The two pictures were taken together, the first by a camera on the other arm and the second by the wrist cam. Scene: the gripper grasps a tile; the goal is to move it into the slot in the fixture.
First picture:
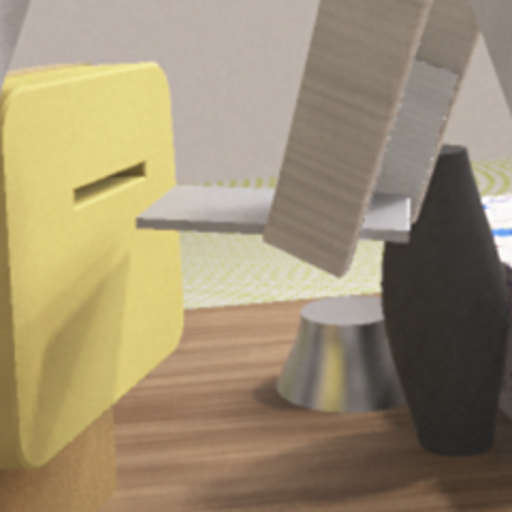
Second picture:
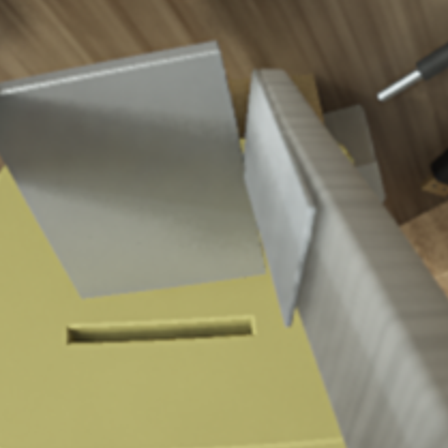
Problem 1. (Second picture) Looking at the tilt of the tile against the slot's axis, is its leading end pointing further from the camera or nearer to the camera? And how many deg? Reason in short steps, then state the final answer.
If it were straight, the tile would be seen about 28° from end-on
It's seen about 34° from end-on
Its back end leans 34 - 28 = 6° further from the camera, so its leading end points nearer to the camera
Answer: nearer, 6°

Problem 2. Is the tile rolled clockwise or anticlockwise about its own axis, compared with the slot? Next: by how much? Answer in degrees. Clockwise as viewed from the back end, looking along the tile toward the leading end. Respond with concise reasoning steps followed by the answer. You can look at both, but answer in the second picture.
Across its leading end, its midline runs from (82, 294) to (265, 269)
Matched to the slot, that would run from (82, 294) to (265, 269)
So it's rolled about 0°
Answer: 0°

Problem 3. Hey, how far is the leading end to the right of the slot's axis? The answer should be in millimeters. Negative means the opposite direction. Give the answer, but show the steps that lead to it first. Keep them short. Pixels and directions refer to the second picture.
Leading end at (172, 282), slot at (160, 330)
Gap along the axis ≈ 14.0 mm
Pushed straight in, it lands at (174, 310)
Its miss has a component of 16.2 px to the right
Scale that way ≈ 4.27 px/mm
Offset = 16.2 / 4.27 = 3.8 mm
Answer: 3.8

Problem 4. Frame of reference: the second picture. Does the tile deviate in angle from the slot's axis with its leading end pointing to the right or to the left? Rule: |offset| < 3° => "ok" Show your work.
Leading end at (172, 282)
50 mm back along its center line: (113, 131)
If it were straight, that would be at (159, 142)
The difference has a component of 44.4 px to the left
At about 5.89 px/mm, that's 44.4 / 5.89 = 7.5 mm
Its back end leans asin(7.5 / 50) = 9° that way, so its leading end points to the right
Answer: right

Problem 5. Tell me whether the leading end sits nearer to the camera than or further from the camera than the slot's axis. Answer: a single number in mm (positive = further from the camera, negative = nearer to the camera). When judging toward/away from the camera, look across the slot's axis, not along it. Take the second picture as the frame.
4.9

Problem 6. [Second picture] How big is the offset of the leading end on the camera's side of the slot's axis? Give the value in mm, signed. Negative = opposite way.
-4.9

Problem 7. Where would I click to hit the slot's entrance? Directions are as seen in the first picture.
(112, 183)

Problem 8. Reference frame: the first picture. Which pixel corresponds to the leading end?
(156, 205)

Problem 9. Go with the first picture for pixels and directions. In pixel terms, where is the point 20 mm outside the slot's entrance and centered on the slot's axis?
(181, 182)

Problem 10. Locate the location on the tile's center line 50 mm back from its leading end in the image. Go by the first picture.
(349, 213)

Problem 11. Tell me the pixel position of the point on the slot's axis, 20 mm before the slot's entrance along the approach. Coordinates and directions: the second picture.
(155, 291)

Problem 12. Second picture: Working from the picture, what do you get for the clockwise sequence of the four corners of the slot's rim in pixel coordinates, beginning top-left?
(69, 326), (251, 317), (253, 333), (69, 342)

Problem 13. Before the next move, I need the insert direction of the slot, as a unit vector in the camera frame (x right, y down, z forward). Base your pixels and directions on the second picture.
[0.13, 0.62, 0.77]

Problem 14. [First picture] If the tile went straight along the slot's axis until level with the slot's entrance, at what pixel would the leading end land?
(108, 205)
